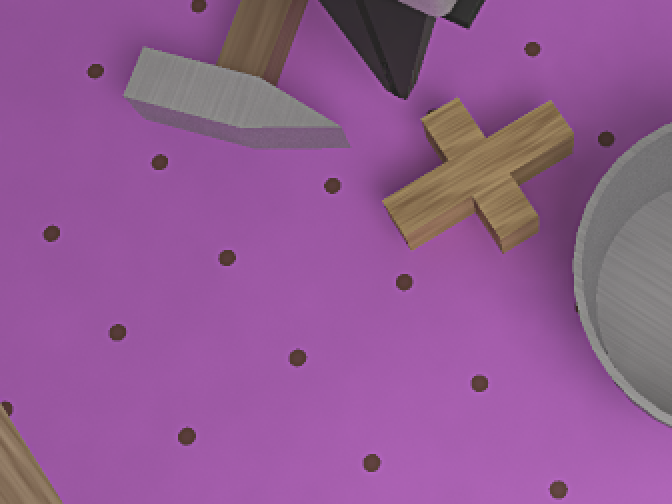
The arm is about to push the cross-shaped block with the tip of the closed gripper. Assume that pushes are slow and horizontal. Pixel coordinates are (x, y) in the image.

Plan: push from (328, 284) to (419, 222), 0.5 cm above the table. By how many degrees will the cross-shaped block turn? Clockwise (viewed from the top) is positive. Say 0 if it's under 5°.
0
